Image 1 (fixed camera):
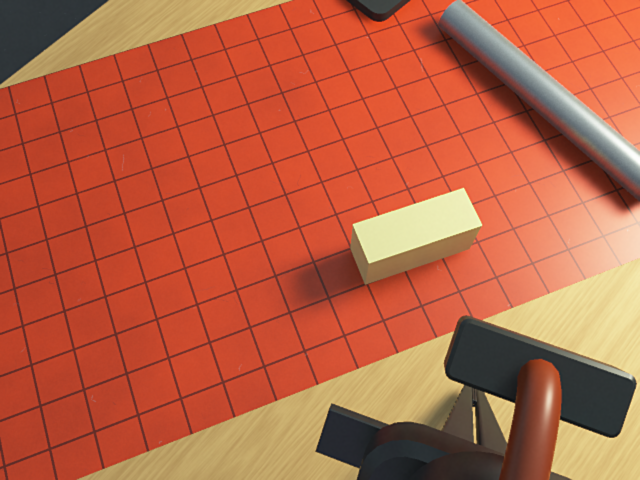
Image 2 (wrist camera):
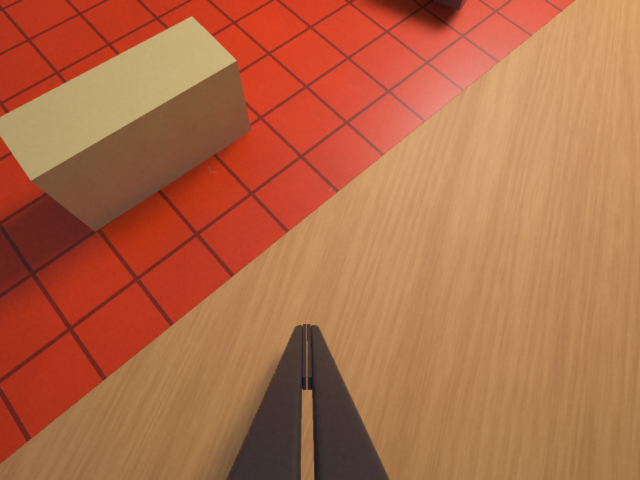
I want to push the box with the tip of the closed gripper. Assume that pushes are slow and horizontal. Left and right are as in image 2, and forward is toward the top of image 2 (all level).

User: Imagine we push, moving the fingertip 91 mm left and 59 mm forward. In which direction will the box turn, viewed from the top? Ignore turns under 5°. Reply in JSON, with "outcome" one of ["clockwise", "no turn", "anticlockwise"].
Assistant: {"outcome": "clockwise"}

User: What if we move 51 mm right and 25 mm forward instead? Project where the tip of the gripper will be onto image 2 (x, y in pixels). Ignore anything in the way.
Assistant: (456, 256)
